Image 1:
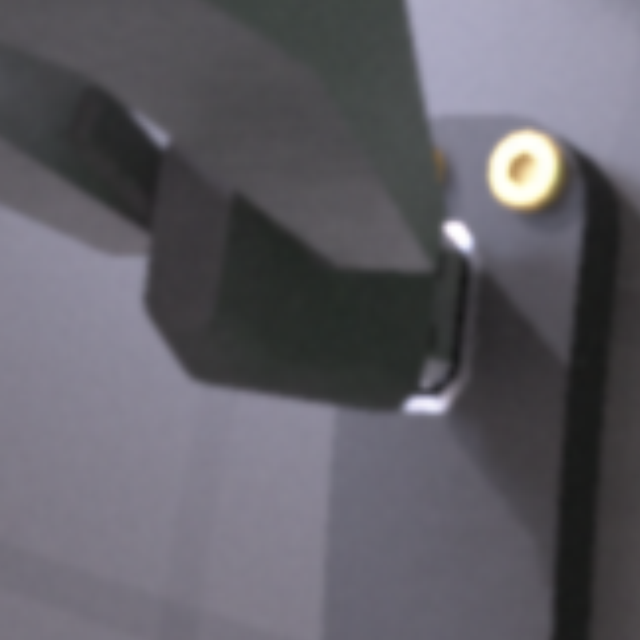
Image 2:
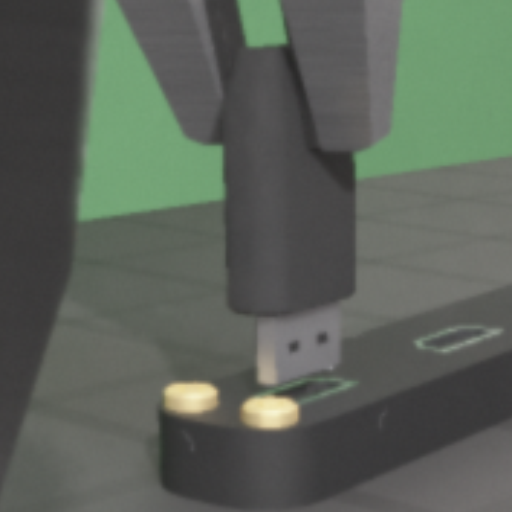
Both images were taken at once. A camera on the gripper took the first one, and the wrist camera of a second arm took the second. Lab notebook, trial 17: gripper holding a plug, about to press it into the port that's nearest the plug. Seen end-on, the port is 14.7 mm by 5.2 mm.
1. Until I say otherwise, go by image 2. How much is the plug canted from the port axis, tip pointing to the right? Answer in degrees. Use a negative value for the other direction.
1.3
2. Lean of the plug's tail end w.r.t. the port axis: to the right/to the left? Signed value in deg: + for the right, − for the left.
-1.3
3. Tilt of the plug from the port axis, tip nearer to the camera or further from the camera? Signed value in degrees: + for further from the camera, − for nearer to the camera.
-1.0
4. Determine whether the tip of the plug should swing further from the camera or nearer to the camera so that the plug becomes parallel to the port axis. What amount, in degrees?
further, 1.0 deg
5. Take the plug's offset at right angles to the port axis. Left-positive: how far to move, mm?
-0.8 mm
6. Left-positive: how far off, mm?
0.8 mm
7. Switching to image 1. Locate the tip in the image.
x=434, y=307
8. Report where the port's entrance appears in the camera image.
x=440, y=317
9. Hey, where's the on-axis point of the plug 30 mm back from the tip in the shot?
x=261, y=249
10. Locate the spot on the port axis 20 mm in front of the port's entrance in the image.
x=330, y=283
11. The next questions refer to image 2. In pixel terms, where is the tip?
x=294, y=373
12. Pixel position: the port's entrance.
x=300, y=392
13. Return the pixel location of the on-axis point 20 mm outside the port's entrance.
x=301, y=233
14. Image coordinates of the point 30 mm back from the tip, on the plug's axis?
x=289, y=129
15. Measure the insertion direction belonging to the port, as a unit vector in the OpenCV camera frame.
[0.00, 0.92, 0.39]
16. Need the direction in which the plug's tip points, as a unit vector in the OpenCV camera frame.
[0.02, 0.93, 0.37]
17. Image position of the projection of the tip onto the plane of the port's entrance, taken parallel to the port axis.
x=294, y=392
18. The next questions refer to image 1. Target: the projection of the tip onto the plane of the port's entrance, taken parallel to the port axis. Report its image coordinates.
x=446, y=311
